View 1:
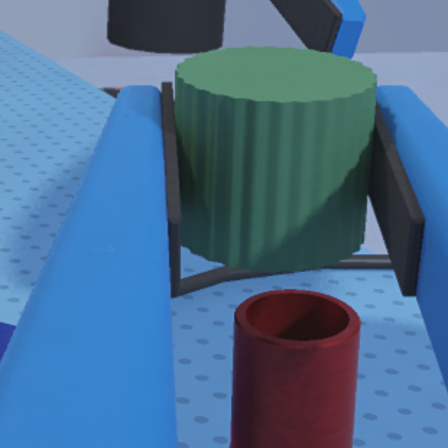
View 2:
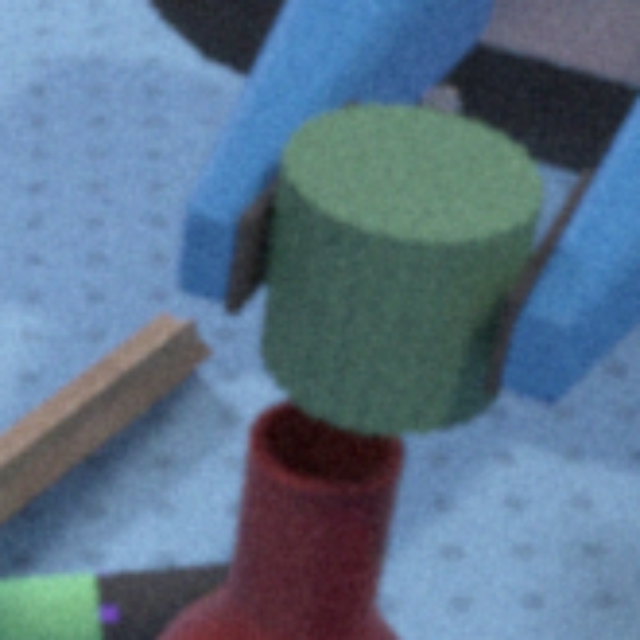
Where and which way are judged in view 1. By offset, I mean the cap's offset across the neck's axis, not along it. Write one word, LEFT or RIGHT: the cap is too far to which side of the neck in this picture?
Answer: LEFT
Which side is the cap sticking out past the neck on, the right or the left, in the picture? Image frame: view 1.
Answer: left
